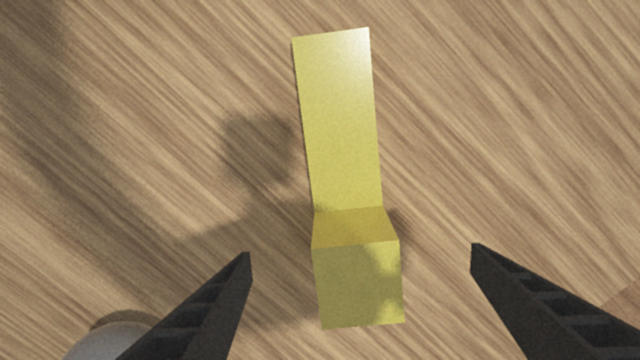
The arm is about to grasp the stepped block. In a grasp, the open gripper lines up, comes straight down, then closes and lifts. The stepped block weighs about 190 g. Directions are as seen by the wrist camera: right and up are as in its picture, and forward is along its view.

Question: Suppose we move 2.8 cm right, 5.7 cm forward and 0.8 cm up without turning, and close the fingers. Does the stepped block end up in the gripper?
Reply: No.

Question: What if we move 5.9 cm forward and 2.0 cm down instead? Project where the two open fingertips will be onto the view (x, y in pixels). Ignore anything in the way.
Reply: (270, 276) and (427, 271)

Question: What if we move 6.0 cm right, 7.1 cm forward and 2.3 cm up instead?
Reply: (371, 200) and (520, 194)

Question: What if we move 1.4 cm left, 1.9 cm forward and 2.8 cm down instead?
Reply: (229, 316) and (423, 309)

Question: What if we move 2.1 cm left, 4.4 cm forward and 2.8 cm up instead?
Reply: (228, 194) and (396, 187)
